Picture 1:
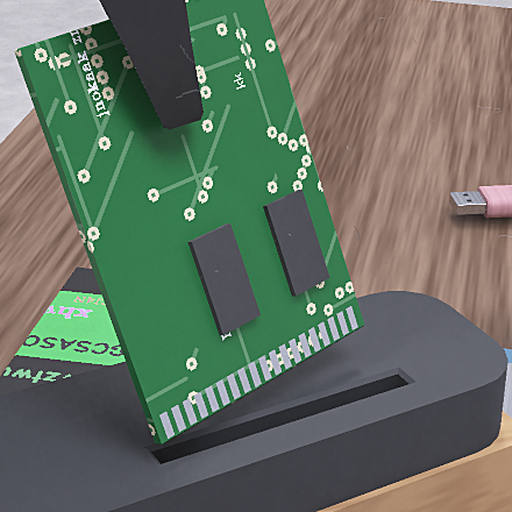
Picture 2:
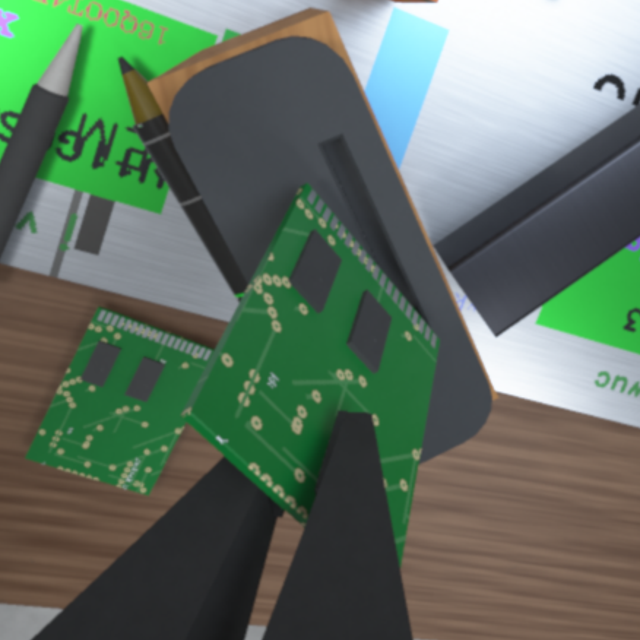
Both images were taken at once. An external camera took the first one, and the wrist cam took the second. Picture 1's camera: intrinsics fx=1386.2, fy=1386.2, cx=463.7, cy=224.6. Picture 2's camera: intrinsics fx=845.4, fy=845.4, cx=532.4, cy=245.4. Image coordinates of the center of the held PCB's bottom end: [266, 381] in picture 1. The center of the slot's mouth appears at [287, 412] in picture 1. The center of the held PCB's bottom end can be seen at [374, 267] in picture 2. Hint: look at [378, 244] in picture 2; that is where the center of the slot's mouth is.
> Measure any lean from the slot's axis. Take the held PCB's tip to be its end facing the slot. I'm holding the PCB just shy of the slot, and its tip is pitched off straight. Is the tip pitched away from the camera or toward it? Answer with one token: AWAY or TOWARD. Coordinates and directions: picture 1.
TOWARD

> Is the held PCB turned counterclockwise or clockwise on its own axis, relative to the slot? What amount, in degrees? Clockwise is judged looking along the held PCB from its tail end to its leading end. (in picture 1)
13 deg counterclockwise

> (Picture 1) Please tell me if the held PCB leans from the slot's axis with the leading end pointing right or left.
Right

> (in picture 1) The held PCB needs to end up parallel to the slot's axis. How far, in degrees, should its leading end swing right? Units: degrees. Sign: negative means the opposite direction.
-19

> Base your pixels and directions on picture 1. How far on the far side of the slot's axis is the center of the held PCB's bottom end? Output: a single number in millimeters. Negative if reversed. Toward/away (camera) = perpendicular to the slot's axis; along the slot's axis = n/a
1.0

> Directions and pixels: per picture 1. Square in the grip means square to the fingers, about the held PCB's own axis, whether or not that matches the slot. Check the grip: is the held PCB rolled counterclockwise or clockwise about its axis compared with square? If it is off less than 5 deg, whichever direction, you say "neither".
Counterclockwise

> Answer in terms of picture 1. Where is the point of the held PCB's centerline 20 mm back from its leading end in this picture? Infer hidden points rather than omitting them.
[224, 254]

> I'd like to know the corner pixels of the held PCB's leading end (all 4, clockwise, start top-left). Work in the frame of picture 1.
[156, 443], [357, 325], [364, 326], [162, 444]

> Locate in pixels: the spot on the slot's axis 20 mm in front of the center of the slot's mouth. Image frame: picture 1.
[290, 294]

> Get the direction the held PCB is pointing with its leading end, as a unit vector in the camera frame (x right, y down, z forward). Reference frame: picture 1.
[0.27, 0.93, 0.25]

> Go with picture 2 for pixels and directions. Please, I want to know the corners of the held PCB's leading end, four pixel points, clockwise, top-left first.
[300, 186], [308, 182], [439, 338], [433, 342]

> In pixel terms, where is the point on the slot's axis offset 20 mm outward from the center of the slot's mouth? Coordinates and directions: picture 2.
[391, 276]

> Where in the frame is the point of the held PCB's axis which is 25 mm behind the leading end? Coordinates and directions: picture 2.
[346, 355]

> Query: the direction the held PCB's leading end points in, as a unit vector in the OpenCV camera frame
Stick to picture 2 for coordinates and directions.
[0.02, -0.53, 0.85]

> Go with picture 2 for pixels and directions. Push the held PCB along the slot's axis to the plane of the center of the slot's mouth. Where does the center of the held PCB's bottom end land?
[371, 259]

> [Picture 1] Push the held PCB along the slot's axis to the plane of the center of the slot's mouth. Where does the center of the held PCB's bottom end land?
[266, 408]

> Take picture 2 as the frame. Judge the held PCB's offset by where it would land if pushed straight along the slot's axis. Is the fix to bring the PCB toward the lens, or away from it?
Toward the lens, 2.3 mm.

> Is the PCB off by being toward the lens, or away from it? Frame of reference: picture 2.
Away from the lens, 2.3 mm.

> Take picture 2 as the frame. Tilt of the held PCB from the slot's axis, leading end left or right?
Right

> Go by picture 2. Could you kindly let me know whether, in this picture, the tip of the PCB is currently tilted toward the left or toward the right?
The tip is tilted toward the right.
